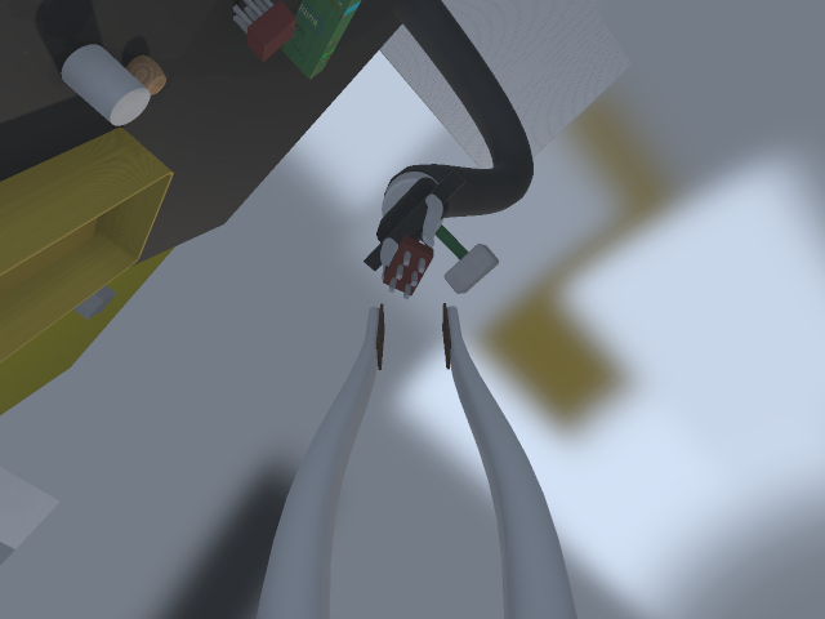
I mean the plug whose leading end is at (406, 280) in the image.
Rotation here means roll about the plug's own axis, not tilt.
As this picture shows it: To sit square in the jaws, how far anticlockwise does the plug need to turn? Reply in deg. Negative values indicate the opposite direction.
-17.3

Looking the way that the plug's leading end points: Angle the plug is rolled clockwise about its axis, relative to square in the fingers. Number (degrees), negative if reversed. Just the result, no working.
17.3

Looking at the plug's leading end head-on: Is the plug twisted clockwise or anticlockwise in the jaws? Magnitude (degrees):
Anticlockwise, 17.3°
